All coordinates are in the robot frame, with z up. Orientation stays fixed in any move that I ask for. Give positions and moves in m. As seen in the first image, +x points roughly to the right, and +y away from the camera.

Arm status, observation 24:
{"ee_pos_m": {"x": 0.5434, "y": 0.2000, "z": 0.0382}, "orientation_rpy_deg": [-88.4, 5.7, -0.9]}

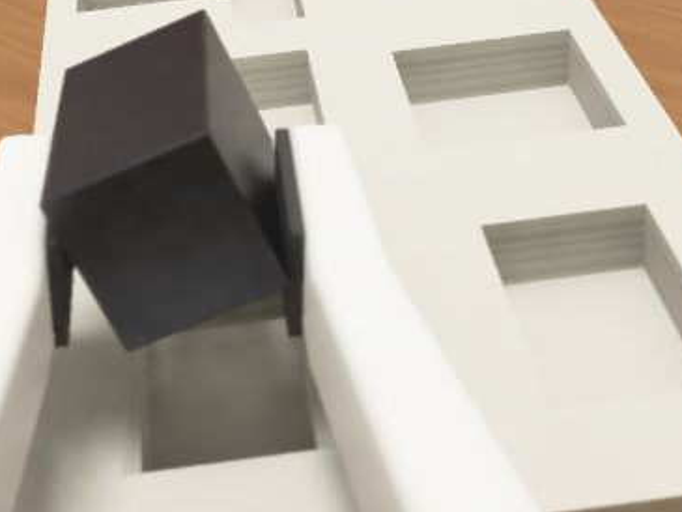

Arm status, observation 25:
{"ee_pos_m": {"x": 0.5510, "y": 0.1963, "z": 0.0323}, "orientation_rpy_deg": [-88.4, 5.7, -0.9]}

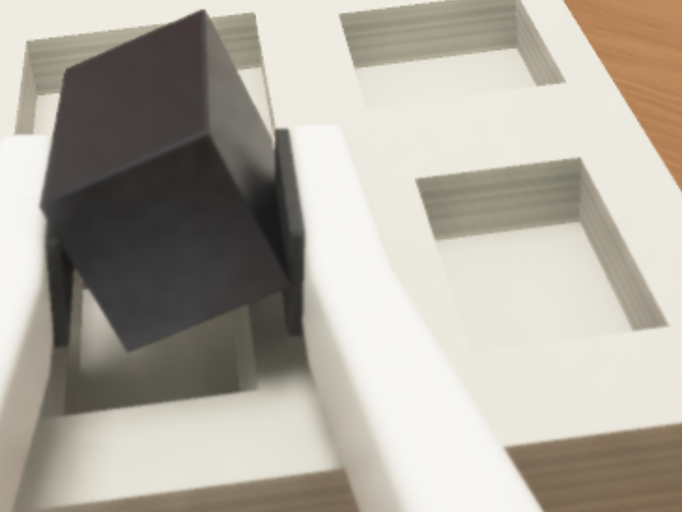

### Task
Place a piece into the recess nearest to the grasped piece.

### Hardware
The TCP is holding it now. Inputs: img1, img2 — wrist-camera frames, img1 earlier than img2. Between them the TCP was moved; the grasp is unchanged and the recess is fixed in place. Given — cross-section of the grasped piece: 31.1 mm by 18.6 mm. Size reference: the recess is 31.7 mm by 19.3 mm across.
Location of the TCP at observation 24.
{"x": 0.5434, "y": 0.2000, "z": 0.0382}

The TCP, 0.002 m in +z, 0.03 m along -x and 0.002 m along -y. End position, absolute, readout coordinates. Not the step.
{"x": 0.5210, "y": 0.1943, "z": 0.0343}

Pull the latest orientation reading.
[-88.4, 5.7, -0.9]
